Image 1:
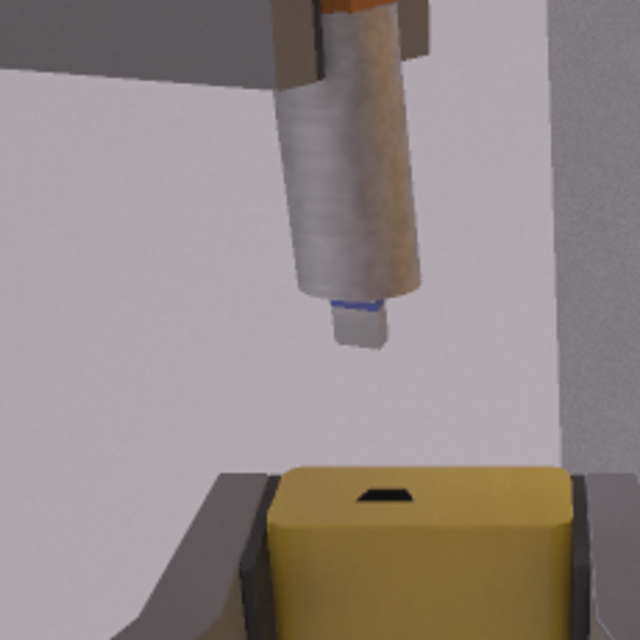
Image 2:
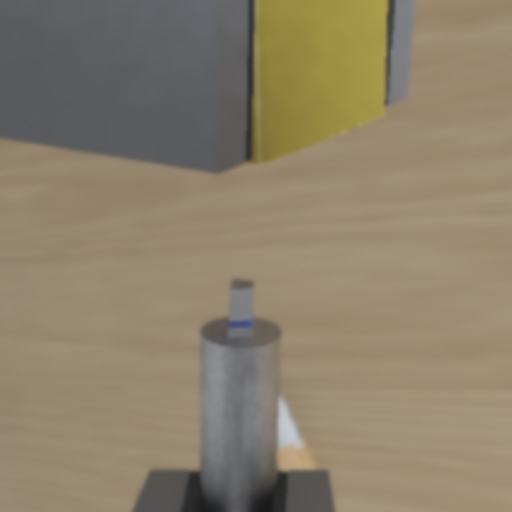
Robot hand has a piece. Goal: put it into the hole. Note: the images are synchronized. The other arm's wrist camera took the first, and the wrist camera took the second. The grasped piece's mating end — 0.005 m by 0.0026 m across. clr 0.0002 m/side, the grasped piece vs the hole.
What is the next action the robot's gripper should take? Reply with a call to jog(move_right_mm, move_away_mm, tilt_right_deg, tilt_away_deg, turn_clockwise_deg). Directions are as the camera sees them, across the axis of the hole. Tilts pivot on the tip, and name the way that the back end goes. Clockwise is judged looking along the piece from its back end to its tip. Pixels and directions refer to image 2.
jog(2.0, 0.0, 3, 2, -28)
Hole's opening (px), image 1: (386,495)
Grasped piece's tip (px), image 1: (366,342)
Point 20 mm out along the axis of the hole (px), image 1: (377,293)
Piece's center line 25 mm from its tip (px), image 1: (334,58)
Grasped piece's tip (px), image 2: (242,284)
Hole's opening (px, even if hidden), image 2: (255,137)
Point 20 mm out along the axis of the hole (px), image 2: (260,318)
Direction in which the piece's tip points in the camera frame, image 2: [0.03, -0.87, -0.49]
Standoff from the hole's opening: 15.9 mm
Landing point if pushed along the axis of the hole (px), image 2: (237,138)
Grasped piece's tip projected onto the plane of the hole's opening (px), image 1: (374,502)
